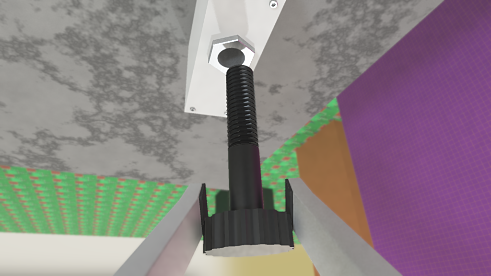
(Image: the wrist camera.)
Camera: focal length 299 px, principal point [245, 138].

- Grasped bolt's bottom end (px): [239, 73]
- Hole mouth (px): [231, 58]
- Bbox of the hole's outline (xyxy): [217, 47, 245, 68]
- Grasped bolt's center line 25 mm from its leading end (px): [241, 110]
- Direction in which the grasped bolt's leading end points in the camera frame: [-0.05, -0.89, 0.46]
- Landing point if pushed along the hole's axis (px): [238, 57]
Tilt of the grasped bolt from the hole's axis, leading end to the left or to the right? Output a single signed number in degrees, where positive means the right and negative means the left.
0
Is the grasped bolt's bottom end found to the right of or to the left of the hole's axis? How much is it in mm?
4.3 mm right
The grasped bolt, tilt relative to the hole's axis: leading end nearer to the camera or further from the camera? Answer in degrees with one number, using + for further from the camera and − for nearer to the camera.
-3
